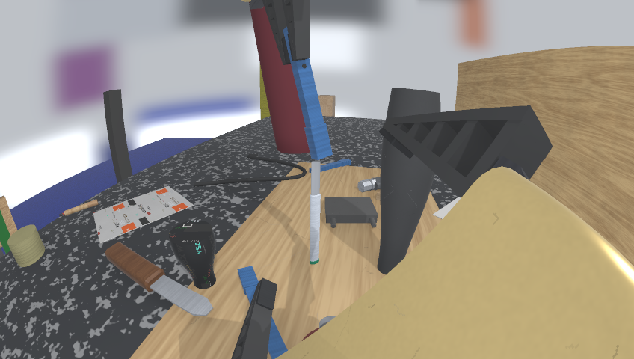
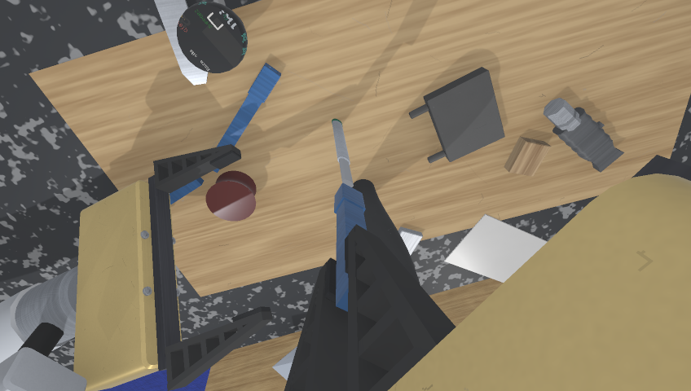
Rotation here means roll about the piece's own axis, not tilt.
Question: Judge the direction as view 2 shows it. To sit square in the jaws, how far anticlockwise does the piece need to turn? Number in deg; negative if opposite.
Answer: -4
